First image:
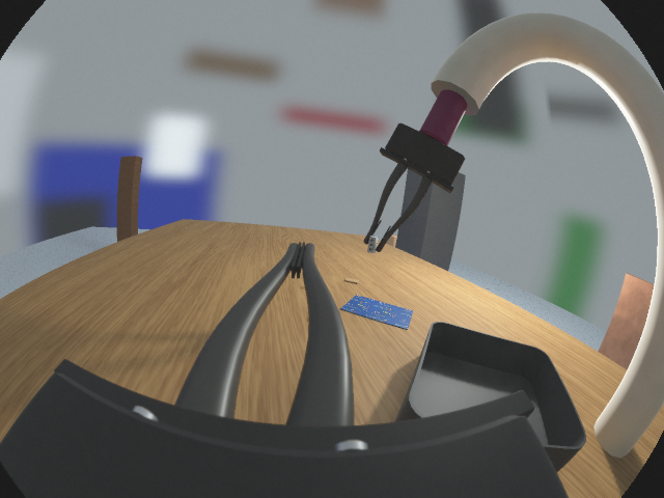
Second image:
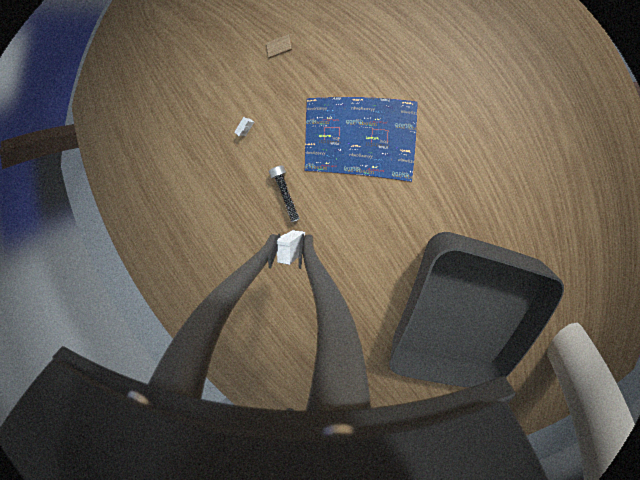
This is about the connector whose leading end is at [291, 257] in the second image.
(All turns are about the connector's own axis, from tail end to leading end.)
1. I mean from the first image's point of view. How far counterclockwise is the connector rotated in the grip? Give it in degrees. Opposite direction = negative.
21
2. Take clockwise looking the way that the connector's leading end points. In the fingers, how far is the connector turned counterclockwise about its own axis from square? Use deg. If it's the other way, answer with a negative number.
-21
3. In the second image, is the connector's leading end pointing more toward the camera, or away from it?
away
